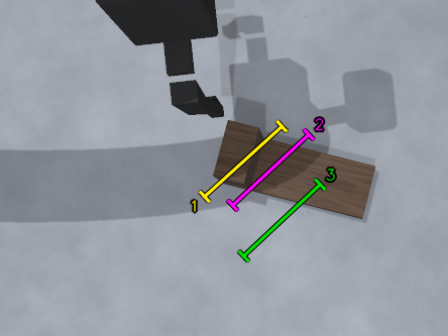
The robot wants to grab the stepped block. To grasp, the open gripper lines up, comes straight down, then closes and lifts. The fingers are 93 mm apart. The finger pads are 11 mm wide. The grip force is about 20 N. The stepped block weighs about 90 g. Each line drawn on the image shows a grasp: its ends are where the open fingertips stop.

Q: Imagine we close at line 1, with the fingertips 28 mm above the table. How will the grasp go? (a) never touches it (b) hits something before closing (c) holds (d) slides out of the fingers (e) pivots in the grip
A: c
